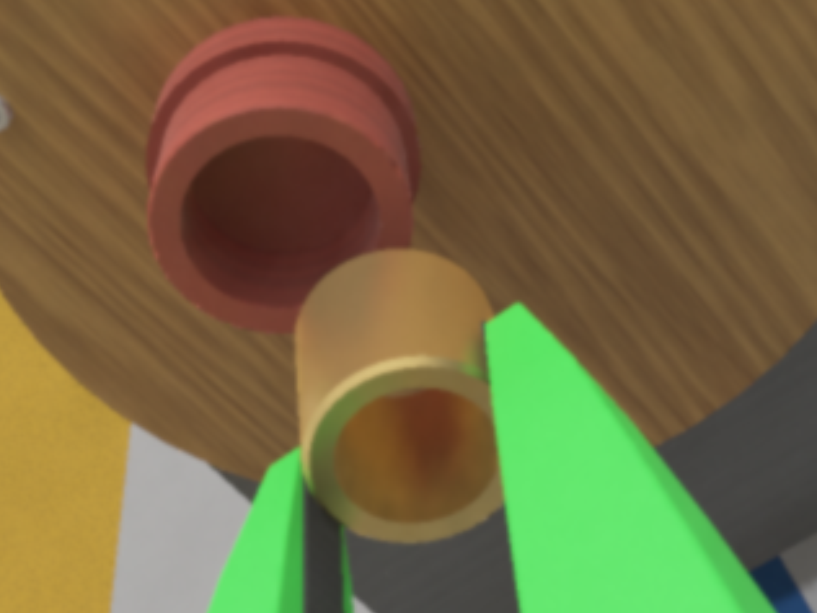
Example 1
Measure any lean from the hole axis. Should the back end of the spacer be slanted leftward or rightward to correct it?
It should be slanted leftward.
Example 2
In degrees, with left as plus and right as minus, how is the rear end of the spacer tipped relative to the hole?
-2.7°
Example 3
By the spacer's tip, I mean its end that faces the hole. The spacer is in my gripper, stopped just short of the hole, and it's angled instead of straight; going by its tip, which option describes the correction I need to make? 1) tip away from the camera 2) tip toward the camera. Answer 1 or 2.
2
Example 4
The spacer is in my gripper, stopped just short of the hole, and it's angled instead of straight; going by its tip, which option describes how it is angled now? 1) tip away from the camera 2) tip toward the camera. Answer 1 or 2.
1
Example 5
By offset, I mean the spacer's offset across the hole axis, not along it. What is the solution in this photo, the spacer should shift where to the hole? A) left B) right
A
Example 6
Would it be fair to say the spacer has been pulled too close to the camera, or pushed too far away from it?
pushed
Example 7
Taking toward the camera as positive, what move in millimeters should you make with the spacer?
11.2 mm
